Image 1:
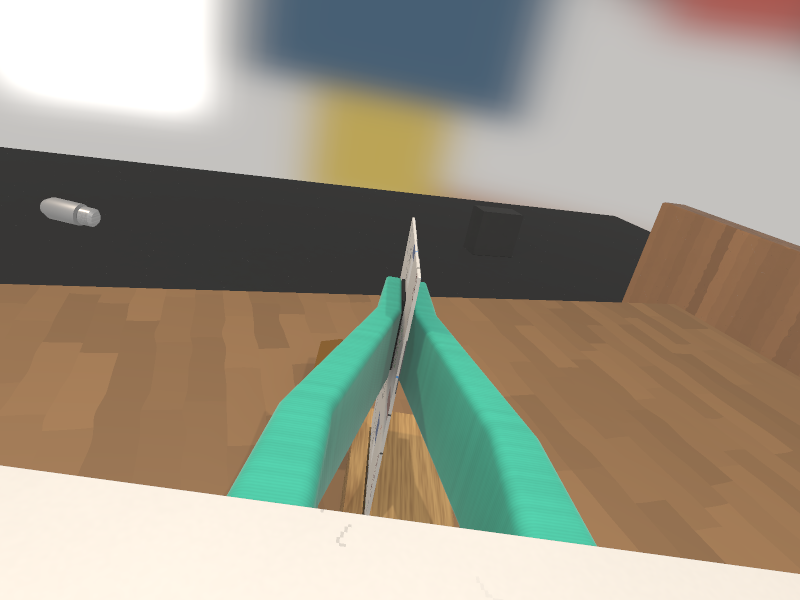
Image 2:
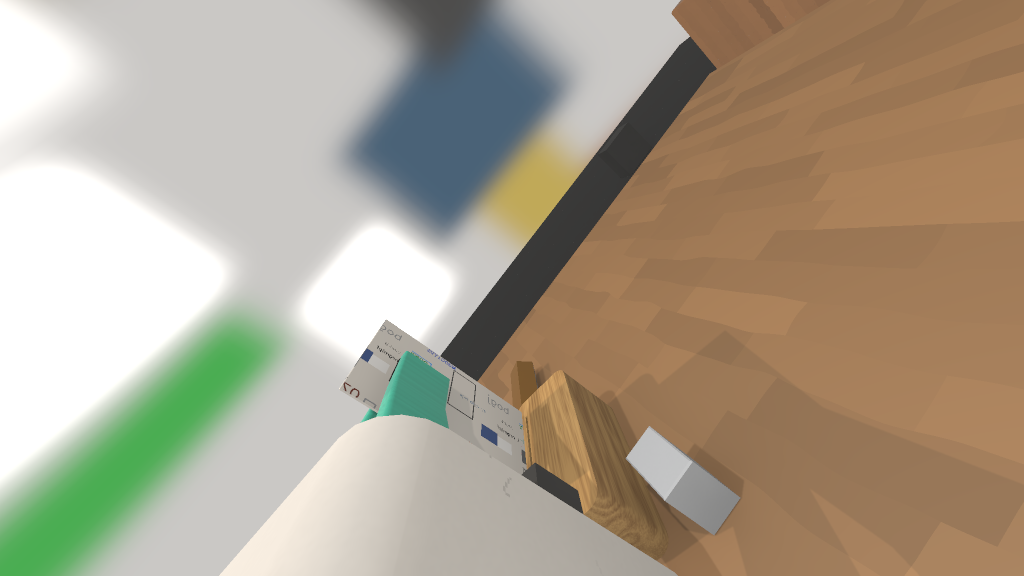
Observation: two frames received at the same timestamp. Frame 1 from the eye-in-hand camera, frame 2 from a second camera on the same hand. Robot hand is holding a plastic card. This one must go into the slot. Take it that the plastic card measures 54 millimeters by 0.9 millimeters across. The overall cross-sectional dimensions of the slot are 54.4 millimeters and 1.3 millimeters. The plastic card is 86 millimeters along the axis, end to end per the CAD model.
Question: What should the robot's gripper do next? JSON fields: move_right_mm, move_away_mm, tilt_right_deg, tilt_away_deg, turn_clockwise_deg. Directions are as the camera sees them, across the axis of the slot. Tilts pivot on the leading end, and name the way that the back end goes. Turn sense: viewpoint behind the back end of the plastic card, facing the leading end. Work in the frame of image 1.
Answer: {"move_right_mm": -0.2, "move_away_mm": 0.0, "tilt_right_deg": 0, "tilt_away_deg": 0, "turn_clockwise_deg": 0}
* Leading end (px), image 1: [369, 467]
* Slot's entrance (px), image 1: [367, 475]
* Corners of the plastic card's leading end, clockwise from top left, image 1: [371, 422], [373, 422], [366, 527], [363, 526]
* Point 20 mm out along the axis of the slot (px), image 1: [376, 432]
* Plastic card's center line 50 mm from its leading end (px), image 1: [394, 348]
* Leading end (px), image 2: [524, 452]
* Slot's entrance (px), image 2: [530, 456]
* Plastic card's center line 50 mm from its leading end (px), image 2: [437, 395]
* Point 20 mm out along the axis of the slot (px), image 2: [497, 434]
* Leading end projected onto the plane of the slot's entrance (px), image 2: [530, 456]
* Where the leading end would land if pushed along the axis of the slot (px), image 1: [367, 475]
